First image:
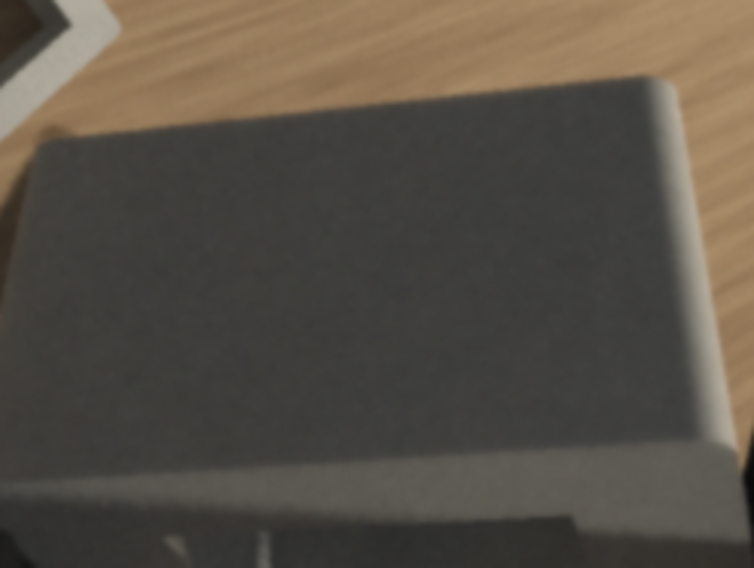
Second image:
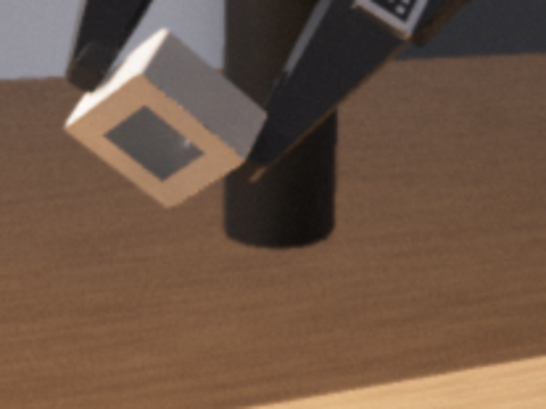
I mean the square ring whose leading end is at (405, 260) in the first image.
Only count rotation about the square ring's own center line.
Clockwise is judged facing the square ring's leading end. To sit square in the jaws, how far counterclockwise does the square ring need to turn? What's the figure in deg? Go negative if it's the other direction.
15
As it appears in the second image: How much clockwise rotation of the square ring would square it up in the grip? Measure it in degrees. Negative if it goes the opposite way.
-15
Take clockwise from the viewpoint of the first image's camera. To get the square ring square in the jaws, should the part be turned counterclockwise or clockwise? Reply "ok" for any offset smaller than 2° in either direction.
clockwise
